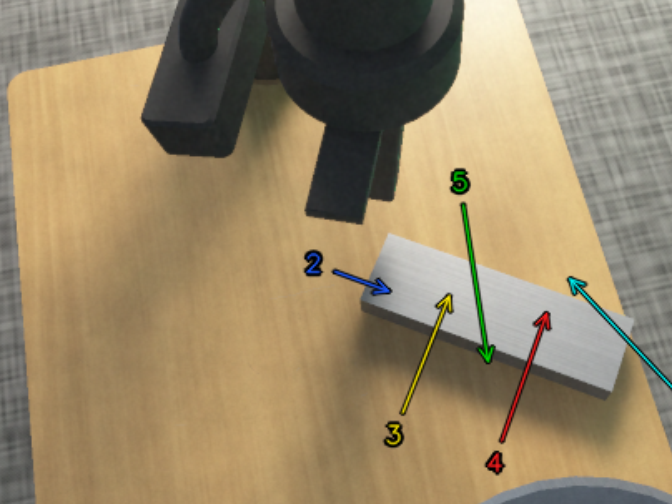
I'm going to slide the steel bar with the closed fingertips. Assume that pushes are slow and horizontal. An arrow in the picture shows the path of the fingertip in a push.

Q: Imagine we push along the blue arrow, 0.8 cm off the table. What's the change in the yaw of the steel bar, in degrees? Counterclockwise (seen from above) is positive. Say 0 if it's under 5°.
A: 0
